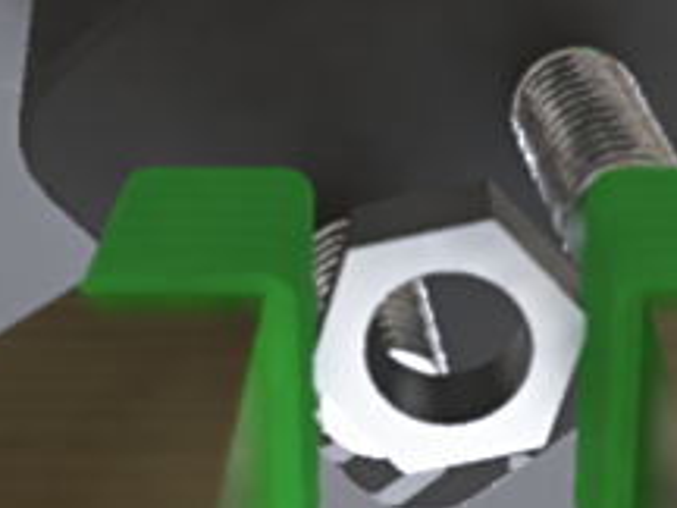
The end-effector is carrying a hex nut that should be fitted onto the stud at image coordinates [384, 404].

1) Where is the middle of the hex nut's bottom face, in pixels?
(446, 299)

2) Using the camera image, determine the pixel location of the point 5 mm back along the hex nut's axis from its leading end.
(447, 336)

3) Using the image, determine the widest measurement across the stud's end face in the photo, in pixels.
132 px

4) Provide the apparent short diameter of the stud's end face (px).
108 px

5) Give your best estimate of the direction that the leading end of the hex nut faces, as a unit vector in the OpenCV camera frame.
[0.00, -0.41, 0.91]

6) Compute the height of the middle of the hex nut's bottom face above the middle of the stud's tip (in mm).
2.8 mm

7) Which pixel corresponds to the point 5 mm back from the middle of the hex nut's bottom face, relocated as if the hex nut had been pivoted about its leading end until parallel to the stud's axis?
(460, 348)

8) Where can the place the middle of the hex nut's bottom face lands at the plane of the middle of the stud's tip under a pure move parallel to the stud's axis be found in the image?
(439, 274)

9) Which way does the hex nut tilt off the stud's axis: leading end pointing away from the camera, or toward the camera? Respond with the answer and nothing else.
away

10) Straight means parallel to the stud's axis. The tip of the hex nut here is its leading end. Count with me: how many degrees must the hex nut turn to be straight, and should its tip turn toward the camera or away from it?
10 degrees, toward the camera.

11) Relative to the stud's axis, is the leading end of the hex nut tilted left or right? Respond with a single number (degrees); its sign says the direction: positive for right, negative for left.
6

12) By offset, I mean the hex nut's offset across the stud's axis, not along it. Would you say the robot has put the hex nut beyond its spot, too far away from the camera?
No

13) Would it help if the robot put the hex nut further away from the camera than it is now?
Yes
